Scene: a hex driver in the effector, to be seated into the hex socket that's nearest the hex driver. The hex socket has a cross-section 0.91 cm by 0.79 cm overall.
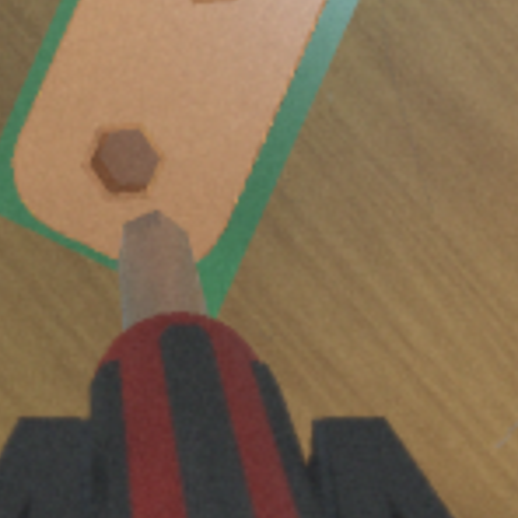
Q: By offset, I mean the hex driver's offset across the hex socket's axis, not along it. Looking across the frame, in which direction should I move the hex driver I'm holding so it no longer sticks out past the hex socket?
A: To the left.
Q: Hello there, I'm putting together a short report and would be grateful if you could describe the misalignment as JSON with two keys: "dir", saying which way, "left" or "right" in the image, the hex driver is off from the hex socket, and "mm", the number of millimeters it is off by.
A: {"dir": "right", "mm": 5.9}
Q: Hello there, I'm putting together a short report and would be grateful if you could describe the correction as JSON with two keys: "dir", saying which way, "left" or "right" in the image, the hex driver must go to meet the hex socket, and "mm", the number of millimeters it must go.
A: {"dir": "left", "mm": 5.9}
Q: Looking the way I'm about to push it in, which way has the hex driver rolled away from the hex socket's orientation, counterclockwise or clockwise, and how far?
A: Counterclockwise, 16°.
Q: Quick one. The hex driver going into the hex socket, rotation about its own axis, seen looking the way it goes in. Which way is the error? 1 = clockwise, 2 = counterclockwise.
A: 2
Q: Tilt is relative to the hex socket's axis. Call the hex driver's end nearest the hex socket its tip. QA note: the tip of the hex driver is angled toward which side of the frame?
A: Left
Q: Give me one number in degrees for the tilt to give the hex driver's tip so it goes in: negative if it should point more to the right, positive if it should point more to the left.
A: -9°
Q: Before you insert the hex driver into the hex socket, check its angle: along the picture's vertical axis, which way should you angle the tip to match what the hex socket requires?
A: Down
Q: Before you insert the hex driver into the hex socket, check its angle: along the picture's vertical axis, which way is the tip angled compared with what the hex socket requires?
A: Up
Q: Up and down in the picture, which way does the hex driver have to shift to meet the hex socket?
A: Up
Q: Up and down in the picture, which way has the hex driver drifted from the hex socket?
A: Down
